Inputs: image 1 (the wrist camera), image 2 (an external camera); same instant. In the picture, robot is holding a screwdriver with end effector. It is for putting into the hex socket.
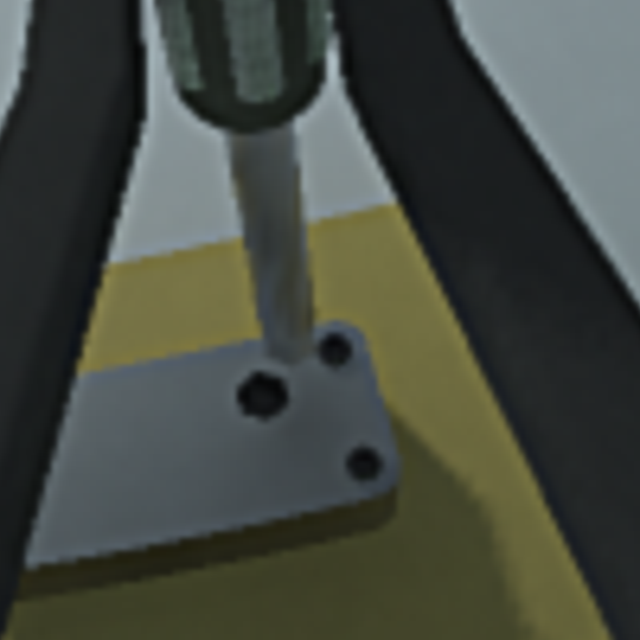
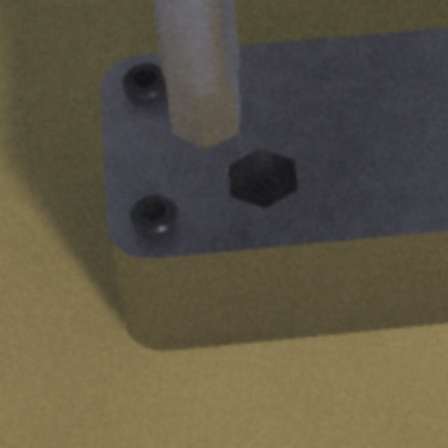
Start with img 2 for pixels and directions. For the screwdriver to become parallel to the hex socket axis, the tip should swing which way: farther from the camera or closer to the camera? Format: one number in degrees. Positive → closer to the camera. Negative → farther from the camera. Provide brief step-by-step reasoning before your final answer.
If it were straight, the screwdriver would be seen about 40° from end-on
It's seen about 39° from end-on
Its top leans 40 - 39 = 1° closer to the camera, so its tip points farther from the camera
So: 1
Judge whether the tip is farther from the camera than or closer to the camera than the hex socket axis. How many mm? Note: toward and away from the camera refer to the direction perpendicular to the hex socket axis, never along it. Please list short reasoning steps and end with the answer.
Img 2: tip at [206, 121], hex socket at [262, 178]
Img 1: tip at [290, 344], hex socket at [262, 395]
Let g be the gap along the axis, d the offset away from img 2's camera, and s the offset to the right in img 2
s ≈ -5.6 mm
In img 2 it looks 6.9 mm out along the axis: 0.63 g + 0.78 d + 0.01 s = 6.9
In img 1 it looks 7.1 mm out along the axis: 0.39 g - 0.92 d - 0.07 s = 7.1
Solving: g = 13.2 mm, d = -1.7 mm
So: closer, 1.7 mm
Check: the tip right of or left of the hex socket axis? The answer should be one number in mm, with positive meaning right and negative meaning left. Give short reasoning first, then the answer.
Tip at [206, 121], hex socket at [262, 178]
Gap along the axis ≈ 13.3 mm
Pushed straight in, it lands at [215, 194]
Its miss has a component of 48.3 px left
Scale that way ≈ 8.61 px/mm
Offset = 48.3 / 8.61 = 5.6 mm
So: -5.6
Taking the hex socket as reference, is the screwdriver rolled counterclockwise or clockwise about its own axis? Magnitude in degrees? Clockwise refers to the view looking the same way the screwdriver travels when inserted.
clockwise, 7°
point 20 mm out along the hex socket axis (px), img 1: [254, 344]
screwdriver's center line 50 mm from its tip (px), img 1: [265, 171]
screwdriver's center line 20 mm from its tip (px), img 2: [194, 5]
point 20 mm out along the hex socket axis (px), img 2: [251, 66]
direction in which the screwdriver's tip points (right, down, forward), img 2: [-0.05, 0.58, 0.81]
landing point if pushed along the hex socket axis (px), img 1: [294, 377]
